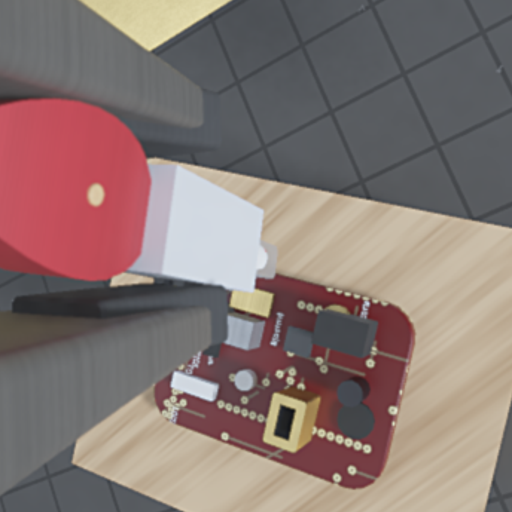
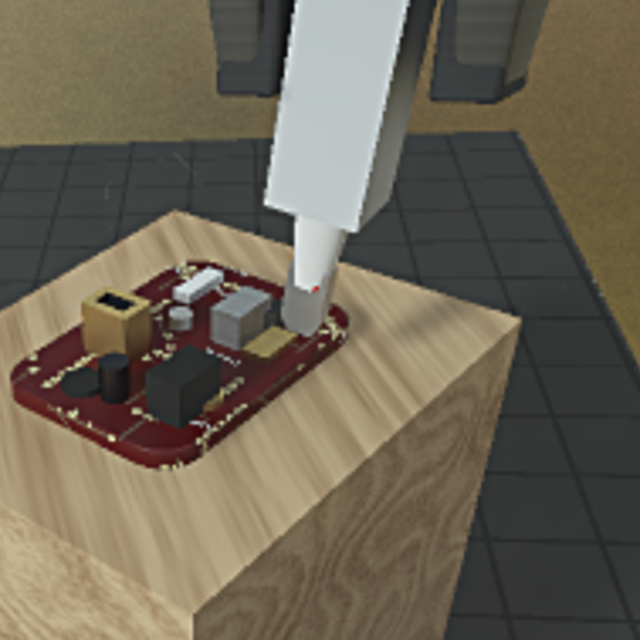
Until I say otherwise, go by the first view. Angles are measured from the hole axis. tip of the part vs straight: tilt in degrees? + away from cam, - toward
+2°
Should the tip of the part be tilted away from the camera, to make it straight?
No
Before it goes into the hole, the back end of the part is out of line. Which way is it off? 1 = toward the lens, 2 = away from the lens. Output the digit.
1
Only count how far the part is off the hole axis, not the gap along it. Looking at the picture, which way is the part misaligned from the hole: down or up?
Up
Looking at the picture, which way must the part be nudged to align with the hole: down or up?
Down
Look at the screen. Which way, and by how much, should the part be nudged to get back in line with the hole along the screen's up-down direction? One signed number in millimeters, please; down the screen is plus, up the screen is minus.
+31.9 mm
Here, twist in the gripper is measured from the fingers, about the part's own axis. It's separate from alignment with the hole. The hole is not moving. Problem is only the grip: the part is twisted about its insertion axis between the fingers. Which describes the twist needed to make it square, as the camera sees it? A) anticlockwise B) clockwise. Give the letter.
A
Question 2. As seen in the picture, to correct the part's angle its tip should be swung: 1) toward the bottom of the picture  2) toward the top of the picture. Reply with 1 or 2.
2
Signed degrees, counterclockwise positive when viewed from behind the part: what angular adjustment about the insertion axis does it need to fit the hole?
-8
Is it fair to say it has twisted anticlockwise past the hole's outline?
Yes
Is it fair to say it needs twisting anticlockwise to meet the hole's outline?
No
